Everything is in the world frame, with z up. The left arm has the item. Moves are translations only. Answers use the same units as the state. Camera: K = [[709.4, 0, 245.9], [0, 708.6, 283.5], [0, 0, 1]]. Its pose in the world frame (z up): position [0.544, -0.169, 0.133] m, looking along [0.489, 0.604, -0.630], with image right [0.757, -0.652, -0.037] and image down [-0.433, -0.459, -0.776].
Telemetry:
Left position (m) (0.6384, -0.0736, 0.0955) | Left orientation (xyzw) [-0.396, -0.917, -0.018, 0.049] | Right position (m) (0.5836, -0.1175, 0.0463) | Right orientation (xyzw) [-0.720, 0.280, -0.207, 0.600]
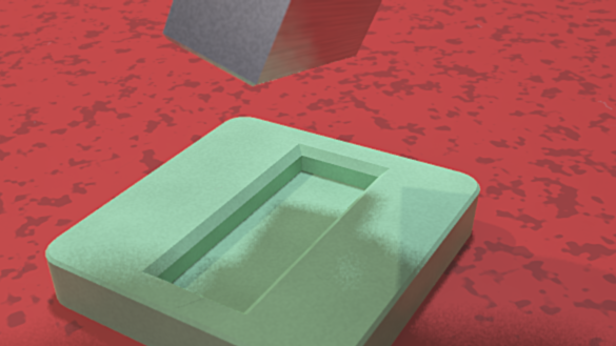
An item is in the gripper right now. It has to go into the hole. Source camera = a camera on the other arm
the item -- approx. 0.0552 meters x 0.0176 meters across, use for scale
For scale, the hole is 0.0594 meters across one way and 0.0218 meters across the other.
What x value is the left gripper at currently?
0.6384
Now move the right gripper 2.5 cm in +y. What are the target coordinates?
(0.5836, -0.0925, 0.0463)
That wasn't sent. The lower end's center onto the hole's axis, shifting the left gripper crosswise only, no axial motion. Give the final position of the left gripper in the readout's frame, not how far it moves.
(0.6399, -0.0724, 0.0955)
